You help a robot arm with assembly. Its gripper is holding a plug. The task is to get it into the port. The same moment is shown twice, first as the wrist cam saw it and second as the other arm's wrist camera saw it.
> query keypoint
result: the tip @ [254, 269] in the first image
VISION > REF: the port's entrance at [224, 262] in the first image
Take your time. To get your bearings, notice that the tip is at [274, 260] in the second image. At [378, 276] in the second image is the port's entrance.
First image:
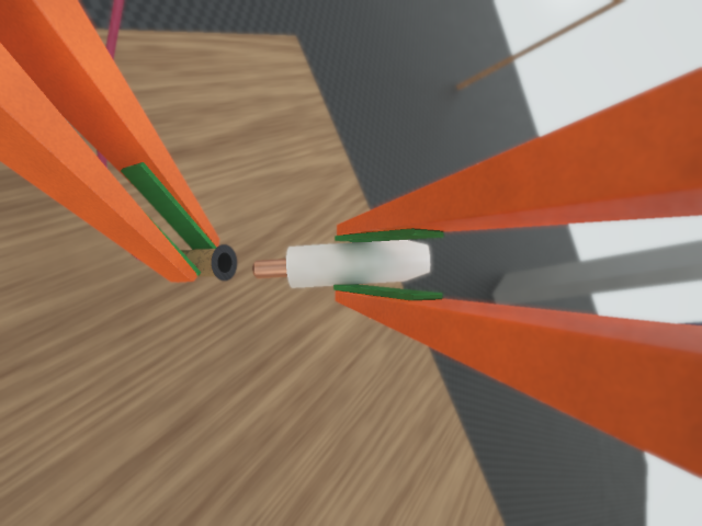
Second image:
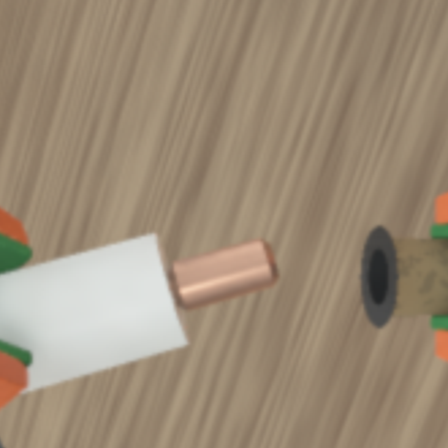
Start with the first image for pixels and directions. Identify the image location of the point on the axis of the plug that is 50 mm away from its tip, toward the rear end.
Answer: [425, 258]
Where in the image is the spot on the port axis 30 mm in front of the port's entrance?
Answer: [309, 261]
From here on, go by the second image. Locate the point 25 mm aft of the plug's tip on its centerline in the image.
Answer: [36, 327]
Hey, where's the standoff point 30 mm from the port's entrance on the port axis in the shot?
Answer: [93, 276]
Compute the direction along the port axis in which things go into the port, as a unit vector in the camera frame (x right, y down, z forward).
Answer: [0.90, 0.00, 0.43]
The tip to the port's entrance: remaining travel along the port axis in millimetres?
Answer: 11.5 mm
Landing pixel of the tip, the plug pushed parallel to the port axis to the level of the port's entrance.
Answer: [374, 261]
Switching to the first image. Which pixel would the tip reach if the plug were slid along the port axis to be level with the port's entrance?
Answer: [224, 269]
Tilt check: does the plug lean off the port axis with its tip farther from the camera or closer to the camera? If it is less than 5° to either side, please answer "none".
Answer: closer
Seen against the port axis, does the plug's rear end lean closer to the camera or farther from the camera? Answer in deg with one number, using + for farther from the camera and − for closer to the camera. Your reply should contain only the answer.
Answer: 21
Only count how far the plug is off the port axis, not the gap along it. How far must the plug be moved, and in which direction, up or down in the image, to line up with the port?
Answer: 2.2 mm up
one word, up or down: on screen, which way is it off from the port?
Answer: down
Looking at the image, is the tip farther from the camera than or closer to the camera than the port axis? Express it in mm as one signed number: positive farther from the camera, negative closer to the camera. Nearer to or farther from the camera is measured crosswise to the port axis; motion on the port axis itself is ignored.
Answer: -0.3
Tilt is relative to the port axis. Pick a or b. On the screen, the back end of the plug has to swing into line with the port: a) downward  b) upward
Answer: a
